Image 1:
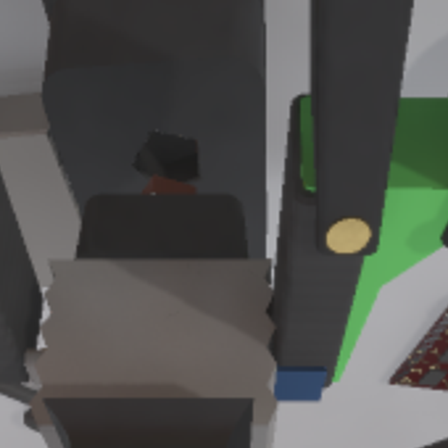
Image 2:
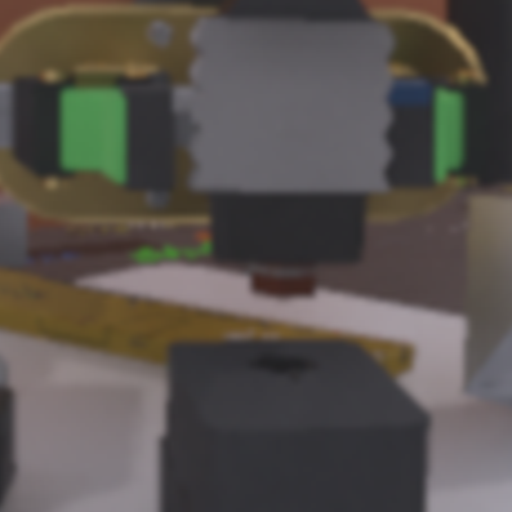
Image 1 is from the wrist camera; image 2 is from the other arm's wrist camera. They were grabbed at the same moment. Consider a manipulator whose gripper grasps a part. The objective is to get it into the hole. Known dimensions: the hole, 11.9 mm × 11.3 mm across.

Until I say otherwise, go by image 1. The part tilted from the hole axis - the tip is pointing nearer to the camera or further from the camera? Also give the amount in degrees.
3° further
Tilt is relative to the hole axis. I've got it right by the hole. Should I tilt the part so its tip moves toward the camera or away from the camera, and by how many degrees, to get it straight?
Tip toward the camera, 3°
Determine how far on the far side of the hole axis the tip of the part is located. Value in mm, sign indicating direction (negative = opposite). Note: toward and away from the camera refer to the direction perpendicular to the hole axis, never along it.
-2.2
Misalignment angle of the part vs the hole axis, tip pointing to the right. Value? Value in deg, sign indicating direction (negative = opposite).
0
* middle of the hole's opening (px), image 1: (169, 162)
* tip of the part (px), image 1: (167, 204)
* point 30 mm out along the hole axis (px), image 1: (164, 303)
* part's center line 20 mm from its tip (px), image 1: (163, 297)
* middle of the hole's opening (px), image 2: (283, 363)
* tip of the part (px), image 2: (285, 294)
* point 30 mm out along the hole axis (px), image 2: (288, 191)
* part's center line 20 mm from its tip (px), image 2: (287, 178)
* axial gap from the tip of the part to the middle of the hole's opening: 11.7 mm
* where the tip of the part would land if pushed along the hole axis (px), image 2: (283, 360)
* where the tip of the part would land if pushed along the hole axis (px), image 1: (169, 151)
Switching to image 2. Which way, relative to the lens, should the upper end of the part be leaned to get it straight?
Toward the lens
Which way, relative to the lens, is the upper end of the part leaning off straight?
Away from the lens
